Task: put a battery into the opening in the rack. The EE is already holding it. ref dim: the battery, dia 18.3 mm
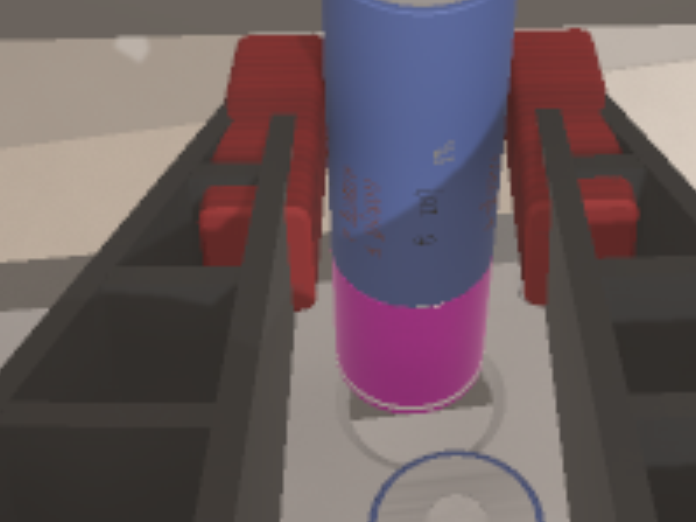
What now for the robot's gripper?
Shift the battery 1 mm to the right. Then slide it straight in.
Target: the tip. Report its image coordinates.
[409, 353]
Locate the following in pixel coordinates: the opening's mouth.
[420, 398]
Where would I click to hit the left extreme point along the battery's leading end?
[336, 354]
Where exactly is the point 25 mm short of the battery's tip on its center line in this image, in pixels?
[412, 226]
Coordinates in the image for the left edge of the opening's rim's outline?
[348, 399]
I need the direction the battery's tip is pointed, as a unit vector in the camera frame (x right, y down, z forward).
[-0.02, 0.71, 0.71]
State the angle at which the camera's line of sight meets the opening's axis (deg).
32
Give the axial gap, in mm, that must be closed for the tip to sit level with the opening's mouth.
11 mm
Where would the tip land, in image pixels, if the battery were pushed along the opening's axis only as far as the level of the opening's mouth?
[411, 400]
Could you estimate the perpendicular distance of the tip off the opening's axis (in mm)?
1
